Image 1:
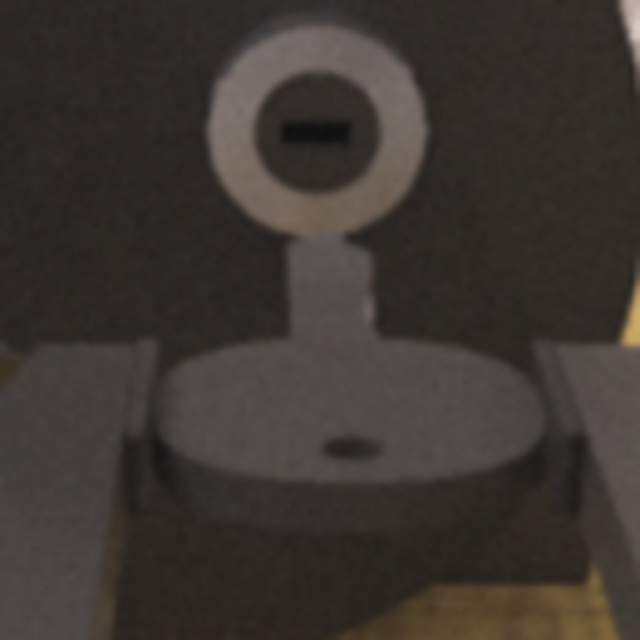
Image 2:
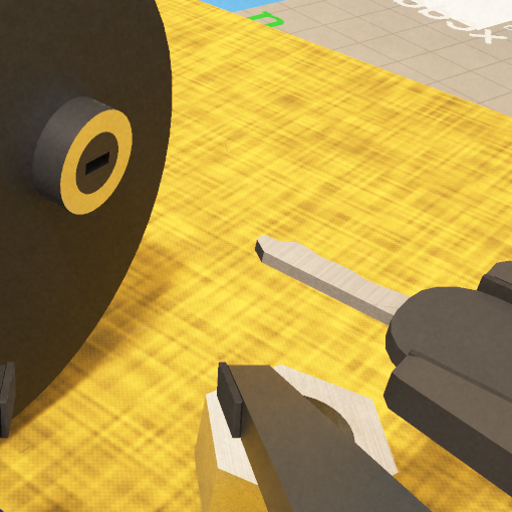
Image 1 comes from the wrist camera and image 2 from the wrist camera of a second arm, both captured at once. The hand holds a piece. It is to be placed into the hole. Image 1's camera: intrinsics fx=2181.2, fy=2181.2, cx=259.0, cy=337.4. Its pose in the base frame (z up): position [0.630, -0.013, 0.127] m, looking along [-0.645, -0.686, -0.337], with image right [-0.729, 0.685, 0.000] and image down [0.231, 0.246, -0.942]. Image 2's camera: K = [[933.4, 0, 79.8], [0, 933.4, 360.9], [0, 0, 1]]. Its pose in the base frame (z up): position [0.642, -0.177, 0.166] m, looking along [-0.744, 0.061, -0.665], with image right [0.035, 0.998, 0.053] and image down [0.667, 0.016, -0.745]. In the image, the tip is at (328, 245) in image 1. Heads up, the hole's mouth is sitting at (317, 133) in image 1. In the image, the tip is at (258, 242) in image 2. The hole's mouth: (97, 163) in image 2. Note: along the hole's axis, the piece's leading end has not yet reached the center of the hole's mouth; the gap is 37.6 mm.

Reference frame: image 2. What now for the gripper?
It's lined up and straight, so slide it straight in.
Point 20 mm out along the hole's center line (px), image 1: (322, 188)
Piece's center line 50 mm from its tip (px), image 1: (352, 486)
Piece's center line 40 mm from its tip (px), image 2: (473, 346)
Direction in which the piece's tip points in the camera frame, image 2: [-0.75, -0.47, 0.46]
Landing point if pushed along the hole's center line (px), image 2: (97, 163)
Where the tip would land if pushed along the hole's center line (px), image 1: (317, 133)
